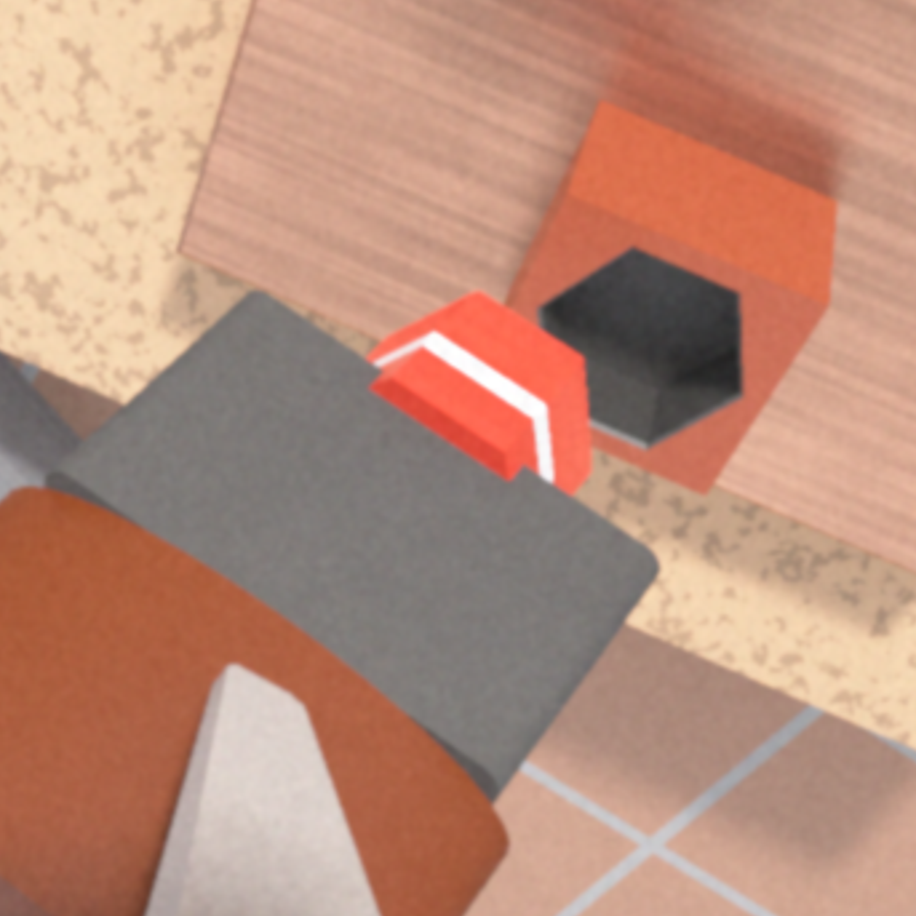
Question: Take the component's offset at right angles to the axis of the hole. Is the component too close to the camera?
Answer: Yes.

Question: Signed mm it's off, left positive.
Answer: 13.7 mm

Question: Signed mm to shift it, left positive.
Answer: -13.7 mm

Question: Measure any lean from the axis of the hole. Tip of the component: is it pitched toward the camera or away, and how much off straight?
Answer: Toward, 9°

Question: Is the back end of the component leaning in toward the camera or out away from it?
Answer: away

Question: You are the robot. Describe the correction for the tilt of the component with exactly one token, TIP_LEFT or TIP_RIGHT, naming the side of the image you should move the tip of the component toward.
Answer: TIP_LEFT
